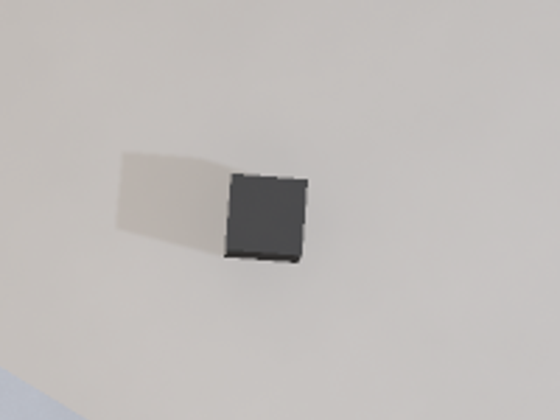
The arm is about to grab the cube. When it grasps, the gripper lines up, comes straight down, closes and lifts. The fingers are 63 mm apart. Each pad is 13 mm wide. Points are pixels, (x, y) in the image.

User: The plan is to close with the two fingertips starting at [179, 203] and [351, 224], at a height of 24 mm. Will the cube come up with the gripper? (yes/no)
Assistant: yes
